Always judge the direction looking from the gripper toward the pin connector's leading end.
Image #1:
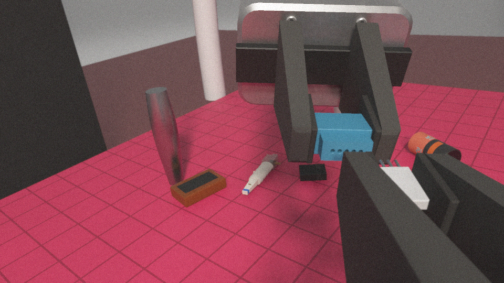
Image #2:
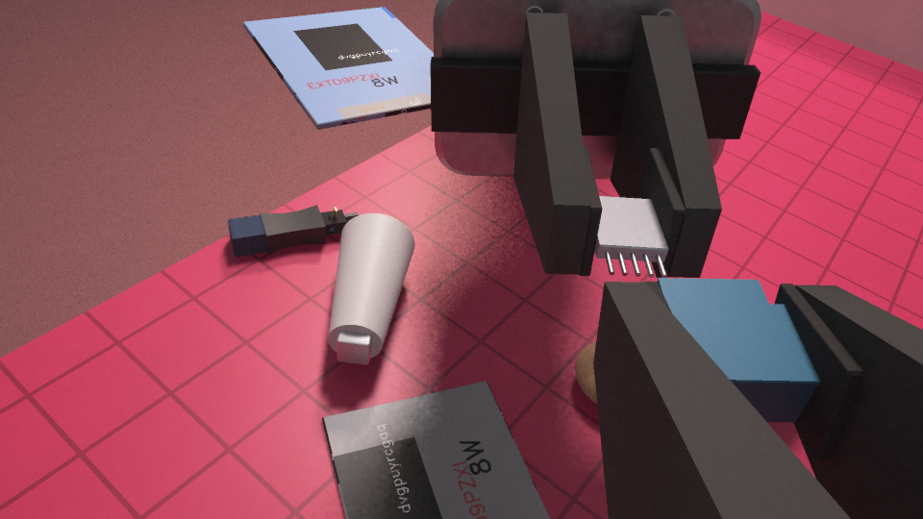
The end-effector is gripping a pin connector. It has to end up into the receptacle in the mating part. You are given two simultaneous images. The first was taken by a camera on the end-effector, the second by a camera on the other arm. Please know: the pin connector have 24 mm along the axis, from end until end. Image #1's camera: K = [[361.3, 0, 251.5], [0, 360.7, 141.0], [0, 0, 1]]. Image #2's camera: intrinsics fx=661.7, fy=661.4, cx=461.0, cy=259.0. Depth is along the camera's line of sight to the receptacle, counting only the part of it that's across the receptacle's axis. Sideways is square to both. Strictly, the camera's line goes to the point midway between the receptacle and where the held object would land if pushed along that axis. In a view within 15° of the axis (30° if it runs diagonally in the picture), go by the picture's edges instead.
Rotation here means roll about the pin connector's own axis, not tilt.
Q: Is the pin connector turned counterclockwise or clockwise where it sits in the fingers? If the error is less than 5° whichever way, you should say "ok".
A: ok

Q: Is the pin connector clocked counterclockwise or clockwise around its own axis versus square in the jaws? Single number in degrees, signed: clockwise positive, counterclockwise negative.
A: -3
